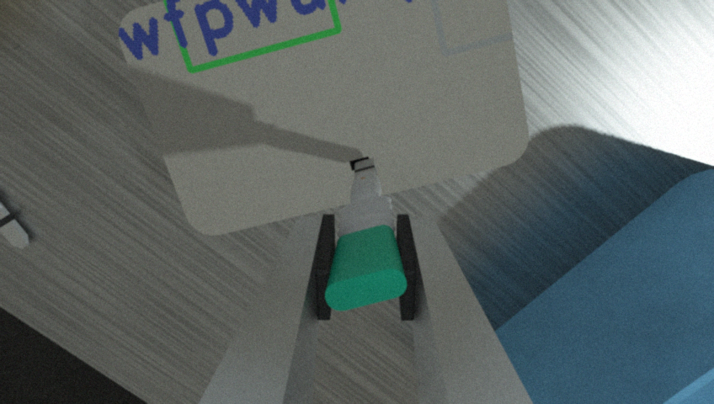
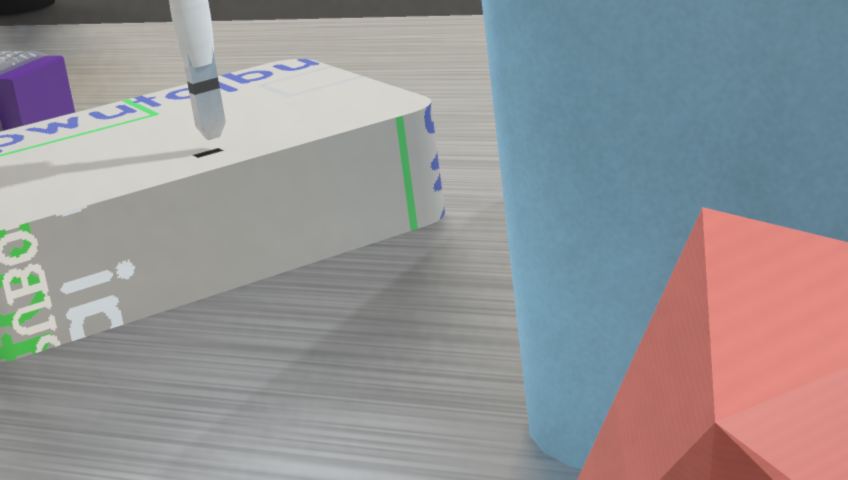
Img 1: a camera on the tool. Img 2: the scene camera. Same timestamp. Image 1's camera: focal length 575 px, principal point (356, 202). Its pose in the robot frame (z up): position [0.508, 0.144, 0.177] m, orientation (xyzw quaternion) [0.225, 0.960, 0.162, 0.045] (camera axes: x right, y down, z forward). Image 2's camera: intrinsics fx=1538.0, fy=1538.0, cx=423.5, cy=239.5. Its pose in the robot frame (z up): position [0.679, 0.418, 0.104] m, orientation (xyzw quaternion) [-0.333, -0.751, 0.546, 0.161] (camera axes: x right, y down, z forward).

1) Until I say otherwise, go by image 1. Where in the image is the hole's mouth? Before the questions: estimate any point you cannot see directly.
(360, 163)
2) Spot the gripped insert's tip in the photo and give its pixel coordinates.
(365, 161)
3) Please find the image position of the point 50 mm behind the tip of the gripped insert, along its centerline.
(365, 235)
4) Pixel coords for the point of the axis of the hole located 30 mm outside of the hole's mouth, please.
(359, 199)
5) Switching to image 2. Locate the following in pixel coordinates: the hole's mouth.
(208, 152)
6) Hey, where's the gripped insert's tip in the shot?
(213, 138)
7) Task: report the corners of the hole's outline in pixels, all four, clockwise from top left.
(191, 155), (218, 147), (224, 150), (197, 158)
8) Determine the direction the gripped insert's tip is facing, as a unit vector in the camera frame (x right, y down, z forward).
[0.12, 0.92, 0.36]
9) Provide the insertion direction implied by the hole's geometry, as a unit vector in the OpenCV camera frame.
[0.12, 0.93, 0.35]
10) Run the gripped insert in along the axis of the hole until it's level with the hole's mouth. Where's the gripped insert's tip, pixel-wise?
(215, 149)
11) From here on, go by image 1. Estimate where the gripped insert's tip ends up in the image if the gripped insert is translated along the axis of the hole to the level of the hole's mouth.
(365, 159)
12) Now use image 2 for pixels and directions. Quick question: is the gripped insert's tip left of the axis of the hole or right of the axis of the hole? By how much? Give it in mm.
Right, 1.4 mm
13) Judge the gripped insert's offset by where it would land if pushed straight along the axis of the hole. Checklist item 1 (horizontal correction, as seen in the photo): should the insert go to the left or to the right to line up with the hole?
Left
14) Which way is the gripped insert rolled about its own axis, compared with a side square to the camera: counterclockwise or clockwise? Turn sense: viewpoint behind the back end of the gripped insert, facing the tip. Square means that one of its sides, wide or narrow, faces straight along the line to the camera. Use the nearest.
Counterclockwise
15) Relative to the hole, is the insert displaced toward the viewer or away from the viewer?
Away from the viewer
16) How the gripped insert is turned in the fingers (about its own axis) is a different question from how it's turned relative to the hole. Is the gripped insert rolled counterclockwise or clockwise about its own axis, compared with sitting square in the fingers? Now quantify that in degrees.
Counterclockwise, 16°
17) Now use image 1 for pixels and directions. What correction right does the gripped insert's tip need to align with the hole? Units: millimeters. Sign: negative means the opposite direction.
-1.5
